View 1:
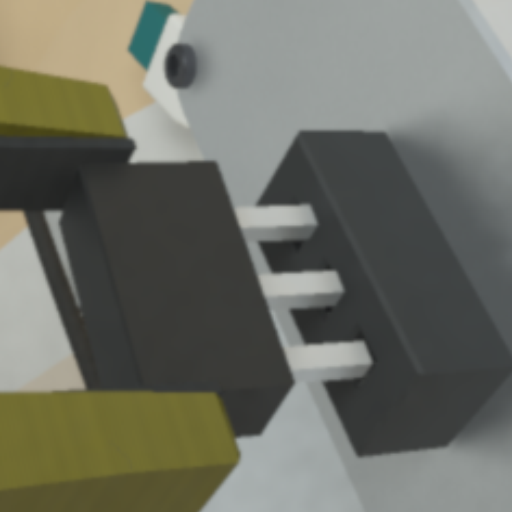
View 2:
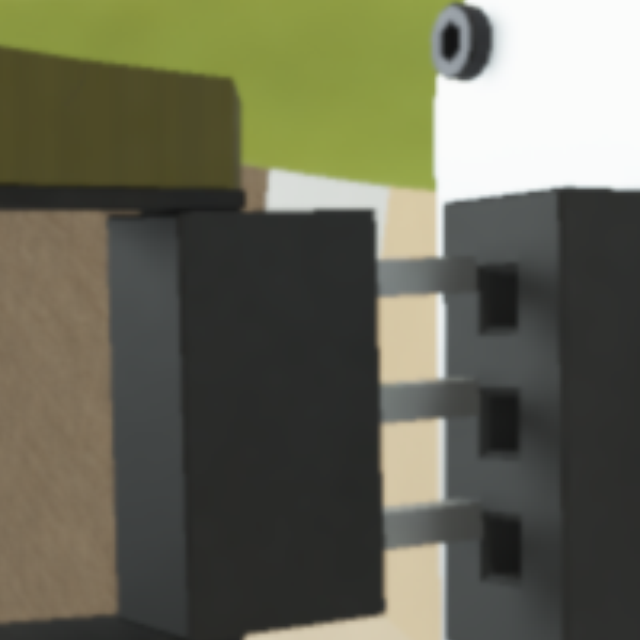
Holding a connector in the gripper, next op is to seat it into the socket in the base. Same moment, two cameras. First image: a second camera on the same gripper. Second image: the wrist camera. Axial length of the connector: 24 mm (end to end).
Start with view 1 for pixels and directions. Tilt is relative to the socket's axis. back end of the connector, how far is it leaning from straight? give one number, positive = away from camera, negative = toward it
+6°

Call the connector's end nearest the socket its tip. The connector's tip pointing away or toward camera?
toward

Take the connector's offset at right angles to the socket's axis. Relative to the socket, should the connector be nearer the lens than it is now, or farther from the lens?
Farther

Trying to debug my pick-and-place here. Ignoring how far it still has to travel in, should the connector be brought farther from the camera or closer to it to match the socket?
Farther

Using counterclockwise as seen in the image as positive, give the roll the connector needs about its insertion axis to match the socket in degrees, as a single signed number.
3

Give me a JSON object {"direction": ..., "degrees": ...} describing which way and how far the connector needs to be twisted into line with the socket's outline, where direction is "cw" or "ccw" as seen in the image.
{"direction": "ccw", "degrees": 3}

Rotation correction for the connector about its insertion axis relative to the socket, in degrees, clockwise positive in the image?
-3
